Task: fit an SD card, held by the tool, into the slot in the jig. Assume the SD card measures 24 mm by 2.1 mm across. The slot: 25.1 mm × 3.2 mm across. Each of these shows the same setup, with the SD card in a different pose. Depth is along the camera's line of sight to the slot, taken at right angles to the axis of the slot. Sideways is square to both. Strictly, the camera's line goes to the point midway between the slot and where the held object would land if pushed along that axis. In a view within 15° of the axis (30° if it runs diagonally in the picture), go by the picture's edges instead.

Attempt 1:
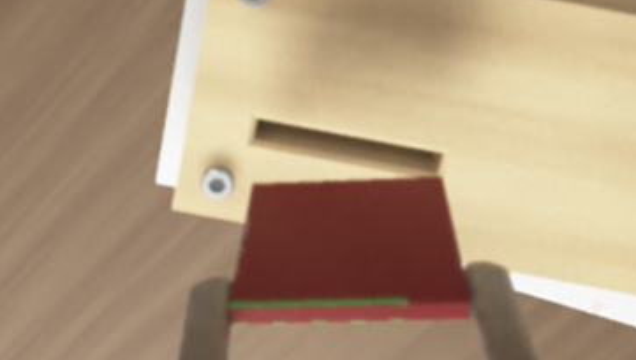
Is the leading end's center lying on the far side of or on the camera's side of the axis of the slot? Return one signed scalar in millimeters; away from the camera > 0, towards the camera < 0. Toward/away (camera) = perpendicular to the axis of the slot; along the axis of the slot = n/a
2.2

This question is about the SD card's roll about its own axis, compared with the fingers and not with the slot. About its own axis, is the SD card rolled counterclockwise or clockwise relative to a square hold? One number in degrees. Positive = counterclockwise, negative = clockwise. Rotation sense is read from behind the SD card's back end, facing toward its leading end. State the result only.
-1
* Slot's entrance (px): (348, 148)
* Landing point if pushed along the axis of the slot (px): (345, 163)
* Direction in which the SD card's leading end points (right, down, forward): [0.09, -0.34, 0.94]

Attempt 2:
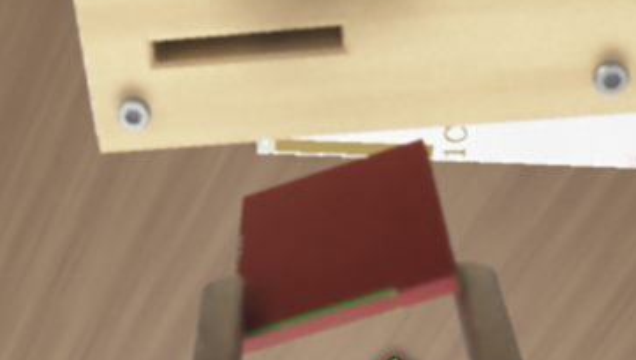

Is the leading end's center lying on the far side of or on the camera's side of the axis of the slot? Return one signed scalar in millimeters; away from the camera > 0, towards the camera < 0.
13.1

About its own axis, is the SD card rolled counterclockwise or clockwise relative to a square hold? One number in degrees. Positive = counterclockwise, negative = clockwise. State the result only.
16
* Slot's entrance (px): (247, 45)
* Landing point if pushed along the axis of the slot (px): (331, 139)
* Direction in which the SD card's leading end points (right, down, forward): [0.05, -0.41, 0.91]

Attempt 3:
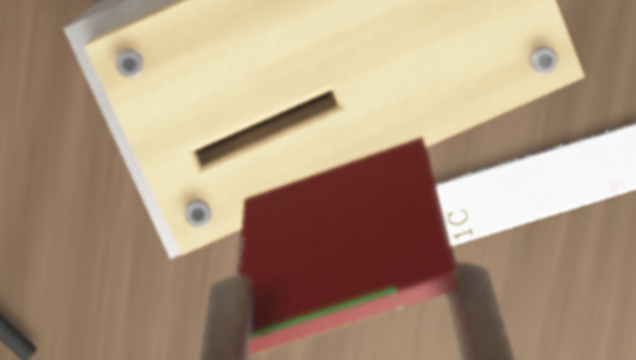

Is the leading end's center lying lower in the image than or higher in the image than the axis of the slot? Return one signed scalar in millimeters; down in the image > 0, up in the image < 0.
-1.4

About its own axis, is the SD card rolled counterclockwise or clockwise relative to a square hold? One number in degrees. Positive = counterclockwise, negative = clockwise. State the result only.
17
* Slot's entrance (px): (266, 128)
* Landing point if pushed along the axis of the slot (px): (295, 120)
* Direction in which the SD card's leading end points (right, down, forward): [0.05, -0.40, 0.91]

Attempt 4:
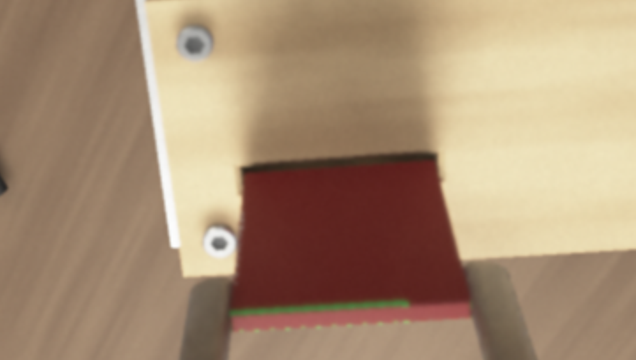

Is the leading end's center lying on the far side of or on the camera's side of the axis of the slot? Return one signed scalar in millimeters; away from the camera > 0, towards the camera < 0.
0.0

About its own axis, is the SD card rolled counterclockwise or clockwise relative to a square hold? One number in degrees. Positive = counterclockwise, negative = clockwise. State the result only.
0
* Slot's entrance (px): (339, 173)
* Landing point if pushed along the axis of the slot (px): (339, 173)
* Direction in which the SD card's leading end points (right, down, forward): [0.05, -0.40, 0.91]

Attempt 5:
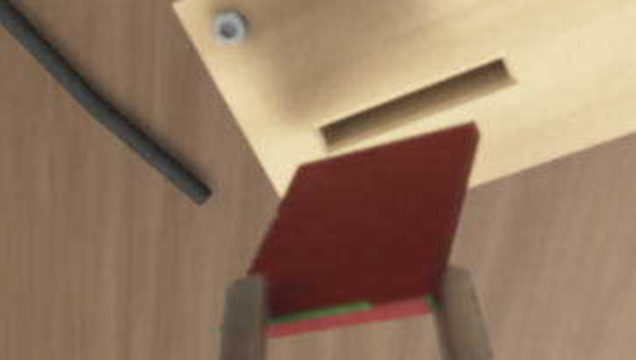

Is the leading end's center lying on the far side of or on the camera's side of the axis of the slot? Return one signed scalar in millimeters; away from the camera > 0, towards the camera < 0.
3.6

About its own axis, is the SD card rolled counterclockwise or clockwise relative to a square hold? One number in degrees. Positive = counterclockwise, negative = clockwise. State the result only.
21
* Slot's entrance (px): (411, 105)
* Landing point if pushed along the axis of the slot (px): (388, 128)
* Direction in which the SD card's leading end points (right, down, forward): [0.31, -0.53, 0.79]

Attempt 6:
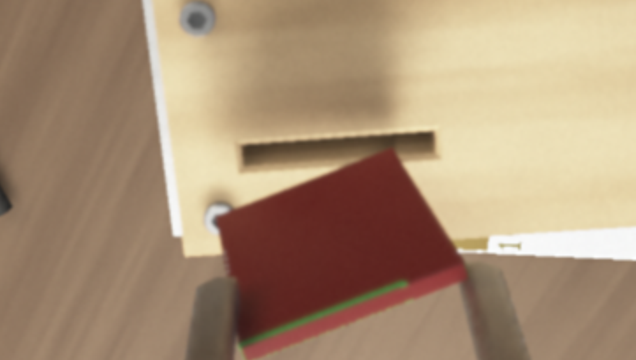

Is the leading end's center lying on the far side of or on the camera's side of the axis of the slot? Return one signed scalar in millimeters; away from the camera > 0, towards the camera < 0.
3.4

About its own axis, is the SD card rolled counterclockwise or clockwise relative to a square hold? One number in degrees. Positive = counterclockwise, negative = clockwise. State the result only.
15
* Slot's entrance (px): (338, 150)
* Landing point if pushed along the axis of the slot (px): (306, 175)
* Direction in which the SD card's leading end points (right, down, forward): [-0.09, -0.33, 0.94]

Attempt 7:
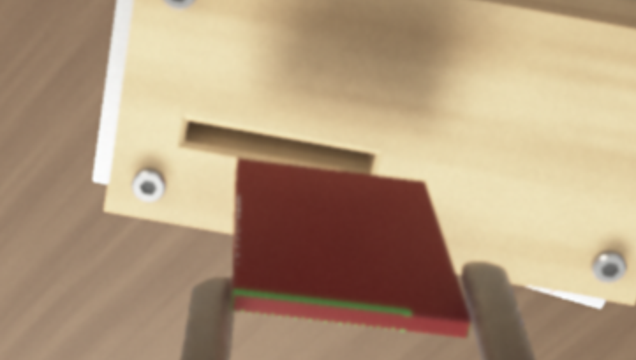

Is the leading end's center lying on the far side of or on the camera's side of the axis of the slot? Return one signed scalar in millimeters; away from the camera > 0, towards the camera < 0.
1.2

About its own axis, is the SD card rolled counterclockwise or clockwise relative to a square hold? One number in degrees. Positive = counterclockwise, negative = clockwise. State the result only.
-13
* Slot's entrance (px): (279, 149)
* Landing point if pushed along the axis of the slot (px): (329, 157)
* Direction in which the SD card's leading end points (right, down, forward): [0.01, -0.39, 0.92]

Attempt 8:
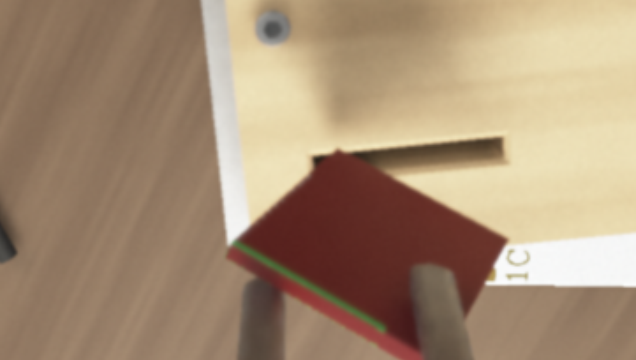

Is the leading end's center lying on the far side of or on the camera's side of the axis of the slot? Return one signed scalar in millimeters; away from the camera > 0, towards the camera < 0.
2.8

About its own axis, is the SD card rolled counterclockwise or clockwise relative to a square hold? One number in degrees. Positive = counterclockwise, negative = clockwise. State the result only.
-27
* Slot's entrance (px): (409, 158)
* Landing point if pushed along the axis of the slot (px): (410, 180)
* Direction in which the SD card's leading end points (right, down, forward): [0.42, -0.29, 0.86]
